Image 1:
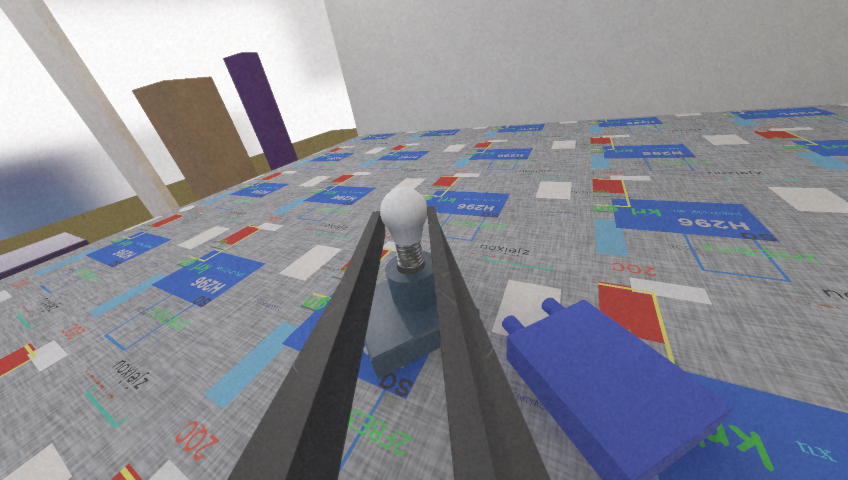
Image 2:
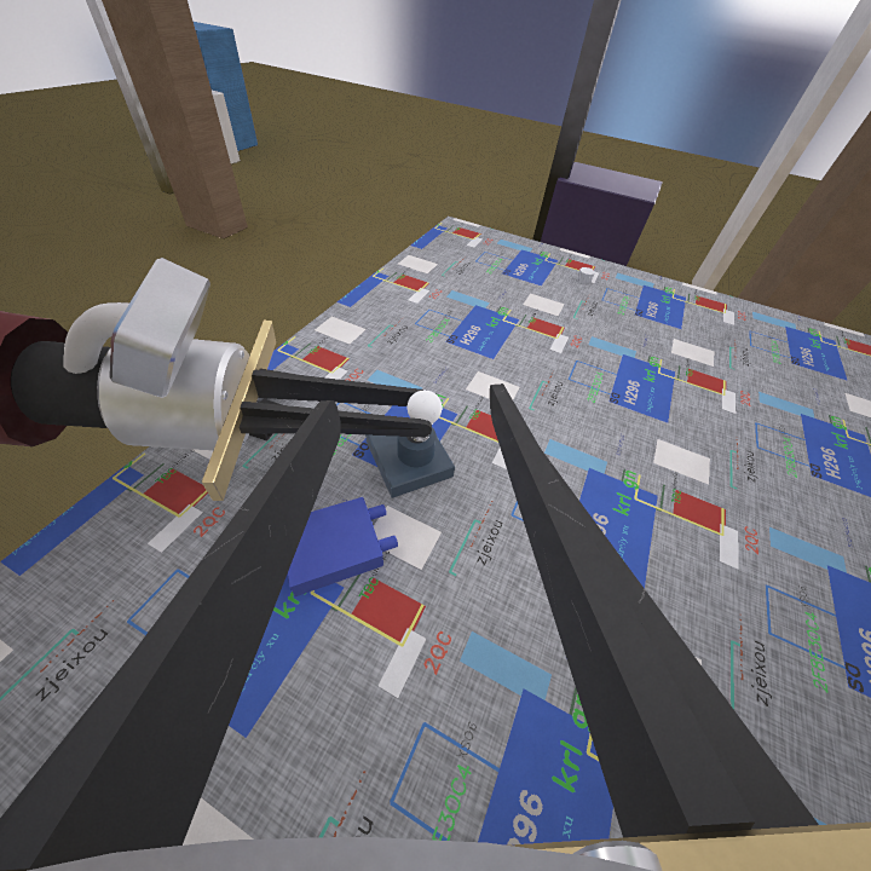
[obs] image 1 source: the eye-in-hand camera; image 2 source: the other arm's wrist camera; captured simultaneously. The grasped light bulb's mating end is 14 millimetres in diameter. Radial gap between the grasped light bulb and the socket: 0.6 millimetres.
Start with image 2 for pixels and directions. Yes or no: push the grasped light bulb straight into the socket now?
No. Tilt the grasped light bulb's tail end 4 degrees left and 3 degrees to the far side, pivoting on its bottom. Move the grasped light bulb 1.7 mm left. Then push it straight in.

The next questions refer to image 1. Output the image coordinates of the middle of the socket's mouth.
[410, 265]

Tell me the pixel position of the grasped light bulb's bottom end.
[410, 262]

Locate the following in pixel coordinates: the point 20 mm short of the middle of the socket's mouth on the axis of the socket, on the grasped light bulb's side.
[404, 232]

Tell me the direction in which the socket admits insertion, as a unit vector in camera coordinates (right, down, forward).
[0.15, 0.85, 0.51]

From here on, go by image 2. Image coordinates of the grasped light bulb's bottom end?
[419, 434]

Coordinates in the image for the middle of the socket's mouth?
[416, 435]

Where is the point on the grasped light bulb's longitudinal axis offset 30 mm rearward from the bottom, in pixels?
[424, 406]

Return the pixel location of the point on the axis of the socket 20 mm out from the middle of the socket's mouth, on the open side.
[418, 415]

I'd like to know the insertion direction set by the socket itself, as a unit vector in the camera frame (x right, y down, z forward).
[-0.08, 0.65, 0.76]

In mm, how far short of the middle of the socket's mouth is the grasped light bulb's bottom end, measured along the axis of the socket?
0.7 mm

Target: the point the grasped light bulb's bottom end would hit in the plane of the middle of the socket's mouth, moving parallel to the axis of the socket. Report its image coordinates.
[419, 435]

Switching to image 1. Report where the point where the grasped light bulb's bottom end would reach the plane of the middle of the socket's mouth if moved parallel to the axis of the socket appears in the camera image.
[411, 263]
